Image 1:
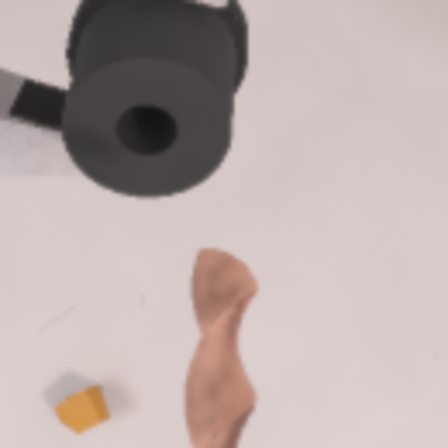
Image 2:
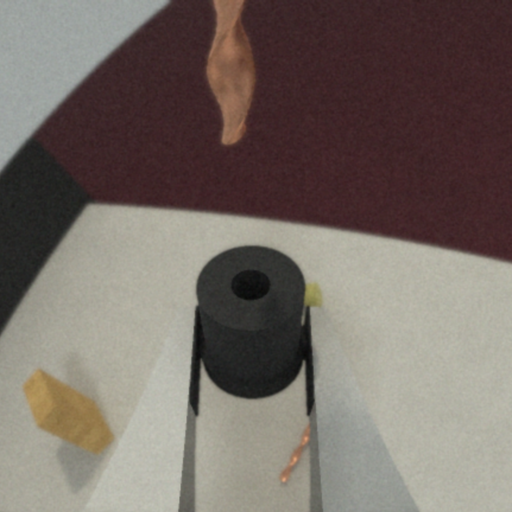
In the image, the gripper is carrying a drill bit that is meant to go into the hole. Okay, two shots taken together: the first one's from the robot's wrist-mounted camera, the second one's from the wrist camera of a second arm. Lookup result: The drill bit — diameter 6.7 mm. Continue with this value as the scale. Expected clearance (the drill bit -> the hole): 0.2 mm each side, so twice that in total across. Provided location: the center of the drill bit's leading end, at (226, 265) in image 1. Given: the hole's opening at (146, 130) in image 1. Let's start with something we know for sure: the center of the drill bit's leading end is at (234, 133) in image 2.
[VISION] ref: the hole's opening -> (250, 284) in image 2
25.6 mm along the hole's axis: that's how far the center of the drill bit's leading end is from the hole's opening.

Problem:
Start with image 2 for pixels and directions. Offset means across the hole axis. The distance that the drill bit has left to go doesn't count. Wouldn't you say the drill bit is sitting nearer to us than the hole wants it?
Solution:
No

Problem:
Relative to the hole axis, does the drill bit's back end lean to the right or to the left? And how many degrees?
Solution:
0 degrees

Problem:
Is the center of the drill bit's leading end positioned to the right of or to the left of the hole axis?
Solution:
left

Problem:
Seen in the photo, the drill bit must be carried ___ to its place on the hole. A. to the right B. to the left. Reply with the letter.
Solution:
A
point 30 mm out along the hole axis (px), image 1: (126, 285)
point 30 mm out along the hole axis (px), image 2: (246, 143)
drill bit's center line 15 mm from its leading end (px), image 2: (229, 44)
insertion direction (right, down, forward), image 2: [0.00, 0.50, 0.86]
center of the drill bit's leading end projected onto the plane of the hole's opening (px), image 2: (240, 246)
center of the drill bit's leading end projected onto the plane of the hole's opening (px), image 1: (231, 136)
